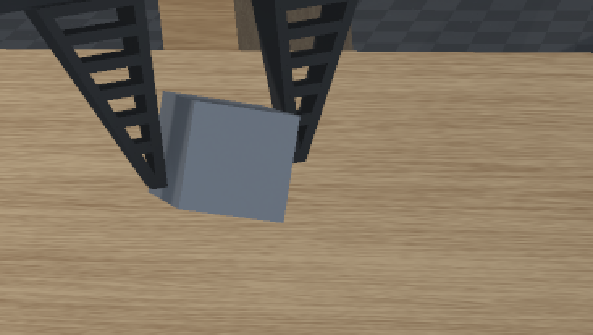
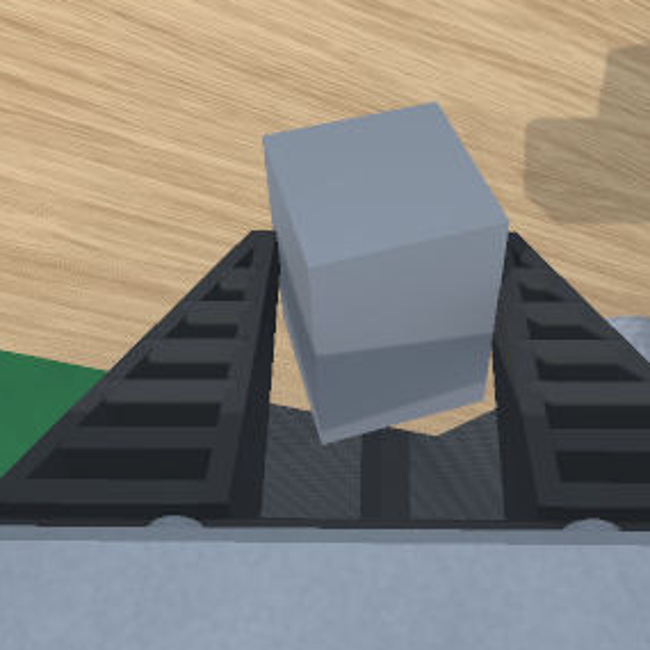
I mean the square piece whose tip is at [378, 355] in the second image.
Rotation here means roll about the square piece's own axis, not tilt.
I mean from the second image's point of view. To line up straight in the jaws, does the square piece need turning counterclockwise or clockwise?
Clockwise
